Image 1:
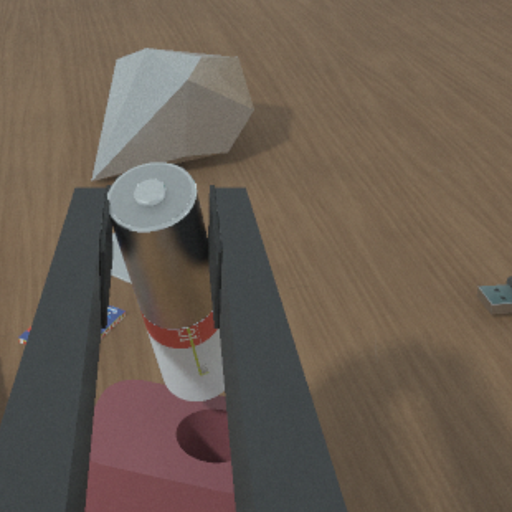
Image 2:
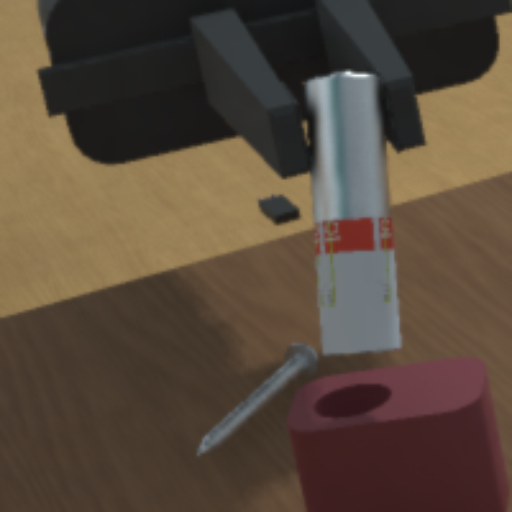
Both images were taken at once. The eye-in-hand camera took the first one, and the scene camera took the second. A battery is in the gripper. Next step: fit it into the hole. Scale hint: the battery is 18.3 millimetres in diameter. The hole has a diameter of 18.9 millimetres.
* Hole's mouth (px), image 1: [214, 434]
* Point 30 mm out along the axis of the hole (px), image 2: [327, 285]
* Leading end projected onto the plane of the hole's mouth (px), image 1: [197, 414]
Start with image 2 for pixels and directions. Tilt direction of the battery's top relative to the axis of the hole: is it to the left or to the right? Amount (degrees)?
8.0 degrees right
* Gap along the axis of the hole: 14.2 mm
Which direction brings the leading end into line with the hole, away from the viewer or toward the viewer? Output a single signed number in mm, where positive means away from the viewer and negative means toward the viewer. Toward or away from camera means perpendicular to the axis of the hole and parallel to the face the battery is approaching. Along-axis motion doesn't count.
+6.9
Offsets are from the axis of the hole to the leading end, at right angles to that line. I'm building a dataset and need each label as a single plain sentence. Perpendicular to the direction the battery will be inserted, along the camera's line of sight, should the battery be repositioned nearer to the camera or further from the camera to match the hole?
It should be repositioned further from the camera.
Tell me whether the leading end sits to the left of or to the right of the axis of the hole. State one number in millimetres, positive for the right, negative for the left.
+4.5
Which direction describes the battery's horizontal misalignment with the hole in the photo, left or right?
Right
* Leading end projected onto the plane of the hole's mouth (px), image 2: [373, 407]
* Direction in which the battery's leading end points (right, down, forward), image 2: [0.08, 0.99, -0.06]
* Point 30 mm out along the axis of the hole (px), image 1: [217, 332]
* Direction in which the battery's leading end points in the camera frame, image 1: [0.18, 0.72, 0.67]
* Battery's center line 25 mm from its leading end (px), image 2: [354, 247]
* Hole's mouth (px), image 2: [352, 400]
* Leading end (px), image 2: [362, 353]
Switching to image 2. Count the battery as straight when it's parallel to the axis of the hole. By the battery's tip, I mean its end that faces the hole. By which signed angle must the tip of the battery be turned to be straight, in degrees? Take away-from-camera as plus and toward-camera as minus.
+22.2°
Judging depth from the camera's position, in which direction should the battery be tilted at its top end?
Toward the camera's position
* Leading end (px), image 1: [198, 368]
